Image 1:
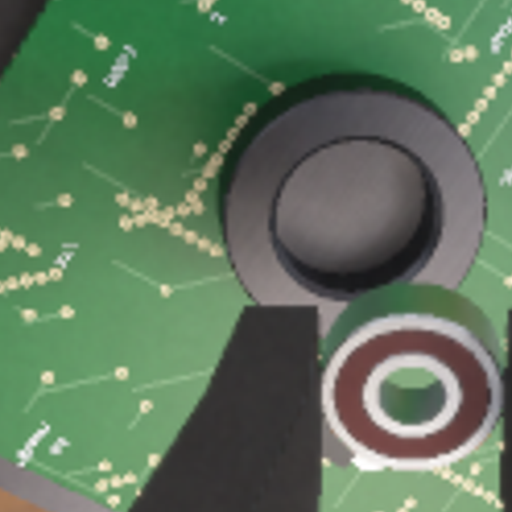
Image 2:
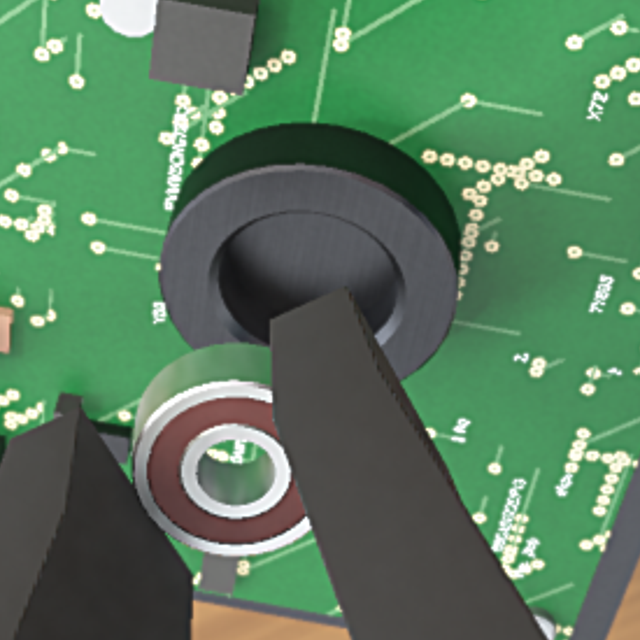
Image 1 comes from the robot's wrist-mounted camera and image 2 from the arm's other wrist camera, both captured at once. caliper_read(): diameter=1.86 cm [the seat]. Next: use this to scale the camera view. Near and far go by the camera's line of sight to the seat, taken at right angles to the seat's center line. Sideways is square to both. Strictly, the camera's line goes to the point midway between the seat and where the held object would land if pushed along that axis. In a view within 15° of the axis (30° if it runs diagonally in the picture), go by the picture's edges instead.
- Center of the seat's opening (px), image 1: [357, 220]
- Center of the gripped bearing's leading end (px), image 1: [412, 360]
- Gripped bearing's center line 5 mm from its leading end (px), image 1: [412, 386]
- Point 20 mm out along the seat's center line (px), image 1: [390, 287]
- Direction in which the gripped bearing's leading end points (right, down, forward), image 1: [-0.01, -0.52, 0.85]
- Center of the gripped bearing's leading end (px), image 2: [236, 431]
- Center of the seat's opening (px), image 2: [306, 291]
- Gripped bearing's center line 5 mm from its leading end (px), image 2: [236, 461]
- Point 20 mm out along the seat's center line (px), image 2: [283, 424]
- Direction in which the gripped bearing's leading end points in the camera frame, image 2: [-0.01, -0.52, 0.85]
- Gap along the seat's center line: 26.2 mm
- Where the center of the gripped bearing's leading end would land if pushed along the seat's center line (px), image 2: [271, 254]
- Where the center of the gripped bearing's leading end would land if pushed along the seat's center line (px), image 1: [367, 265]
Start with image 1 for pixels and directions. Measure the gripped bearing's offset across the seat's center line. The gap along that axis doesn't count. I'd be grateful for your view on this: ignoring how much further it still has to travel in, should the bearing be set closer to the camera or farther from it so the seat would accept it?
closer
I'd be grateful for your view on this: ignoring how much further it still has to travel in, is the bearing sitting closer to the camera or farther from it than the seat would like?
farther
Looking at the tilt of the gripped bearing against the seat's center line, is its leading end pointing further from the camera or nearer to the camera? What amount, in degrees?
Nearer, 1 deg
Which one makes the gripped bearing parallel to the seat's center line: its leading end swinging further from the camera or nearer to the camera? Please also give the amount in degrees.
Further, 1 deg
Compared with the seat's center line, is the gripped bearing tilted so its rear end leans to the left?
Yes
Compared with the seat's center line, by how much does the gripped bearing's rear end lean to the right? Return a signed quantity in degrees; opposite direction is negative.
-13
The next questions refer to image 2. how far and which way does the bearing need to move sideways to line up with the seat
4.2 mm right
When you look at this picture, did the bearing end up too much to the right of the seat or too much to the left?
left
